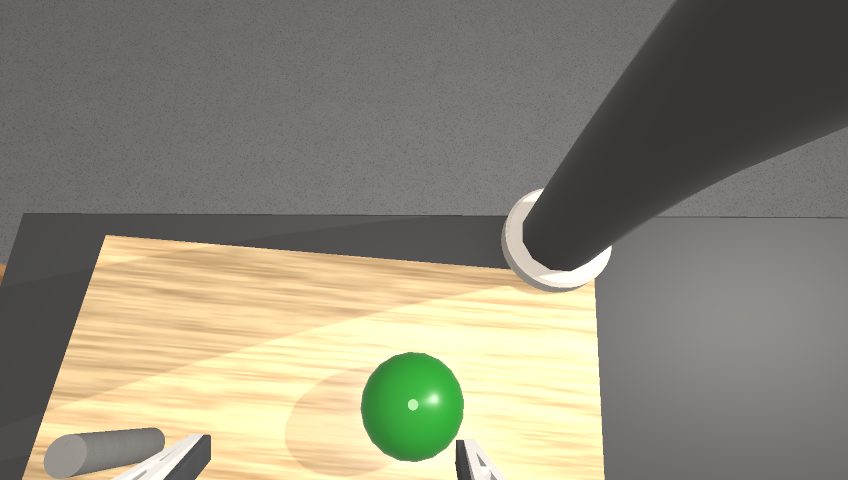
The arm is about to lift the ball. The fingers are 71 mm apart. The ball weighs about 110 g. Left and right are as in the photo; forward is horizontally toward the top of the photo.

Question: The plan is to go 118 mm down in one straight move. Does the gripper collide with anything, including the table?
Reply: No.
